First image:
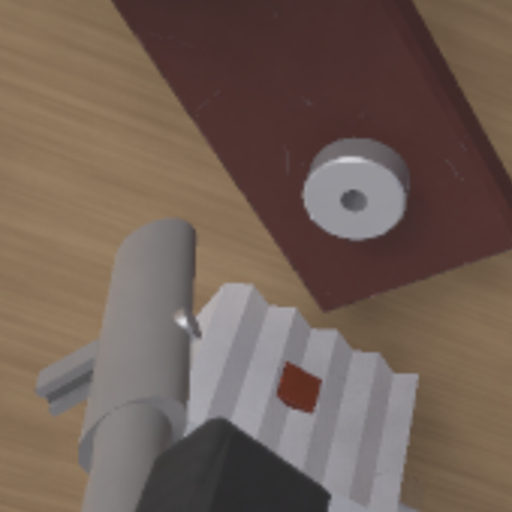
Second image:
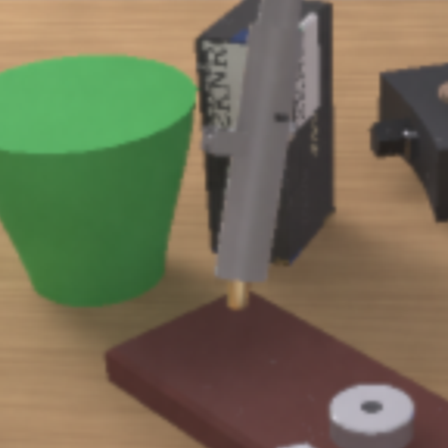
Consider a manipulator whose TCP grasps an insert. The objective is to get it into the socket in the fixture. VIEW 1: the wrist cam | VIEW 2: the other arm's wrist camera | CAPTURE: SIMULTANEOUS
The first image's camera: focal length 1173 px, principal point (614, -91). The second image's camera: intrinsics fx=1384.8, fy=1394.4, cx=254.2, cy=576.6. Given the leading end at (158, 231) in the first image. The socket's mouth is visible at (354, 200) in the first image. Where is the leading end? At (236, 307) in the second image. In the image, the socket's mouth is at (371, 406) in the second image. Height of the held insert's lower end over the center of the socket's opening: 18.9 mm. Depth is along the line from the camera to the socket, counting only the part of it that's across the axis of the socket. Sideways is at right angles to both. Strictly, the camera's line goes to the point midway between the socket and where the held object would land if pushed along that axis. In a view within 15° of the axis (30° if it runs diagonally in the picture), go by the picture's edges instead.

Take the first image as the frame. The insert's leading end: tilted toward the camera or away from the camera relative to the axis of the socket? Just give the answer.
Away
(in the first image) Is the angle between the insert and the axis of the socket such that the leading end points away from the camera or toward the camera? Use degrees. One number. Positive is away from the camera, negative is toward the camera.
20
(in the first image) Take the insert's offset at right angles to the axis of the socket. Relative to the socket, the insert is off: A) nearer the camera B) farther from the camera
A
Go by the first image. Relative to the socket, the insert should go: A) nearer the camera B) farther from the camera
B
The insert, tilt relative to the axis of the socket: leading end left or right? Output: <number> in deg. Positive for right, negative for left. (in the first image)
-10
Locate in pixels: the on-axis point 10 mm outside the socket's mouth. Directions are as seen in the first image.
(341, 246)
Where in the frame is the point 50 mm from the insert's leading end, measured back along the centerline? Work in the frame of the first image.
(129, 470)
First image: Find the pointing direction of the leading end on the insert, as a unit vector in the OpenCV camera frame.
[-0.31, -0.17, 0.93]
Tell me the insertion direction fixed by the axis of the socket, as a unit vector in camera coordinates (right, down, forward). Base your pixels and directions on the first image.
[-0.03, -0.42, 0.91]
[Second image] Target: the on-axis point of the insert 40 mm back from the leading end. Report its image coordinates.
(272, 61)
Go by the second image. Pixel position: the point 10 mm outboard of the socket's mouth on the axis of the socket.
(372, 358)
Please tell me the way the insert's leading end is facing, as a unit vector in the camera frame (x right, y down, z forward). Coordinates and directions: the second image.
[-0.15, 0.92, 0.37]
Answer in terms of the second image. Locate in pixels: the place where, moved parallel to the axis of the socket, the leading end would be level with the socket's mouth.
(242, 400)
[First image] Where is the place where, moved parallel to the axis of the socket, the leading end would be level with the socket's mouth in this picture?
(201, 142)
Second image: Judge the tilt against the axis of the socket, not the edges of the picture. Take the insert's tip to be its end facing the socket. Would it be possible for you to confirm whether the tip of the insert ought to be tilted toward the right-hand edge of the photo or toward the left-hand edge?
It ought to be tilted toward the right-hand edge.
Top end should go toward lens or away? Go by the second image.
toward
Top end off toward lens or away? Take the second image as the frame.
away
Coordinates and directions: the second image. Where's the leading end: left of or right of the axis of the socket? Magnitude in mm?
Left, 23.2 mm
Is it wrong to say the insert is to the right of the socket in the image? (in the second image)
Yes
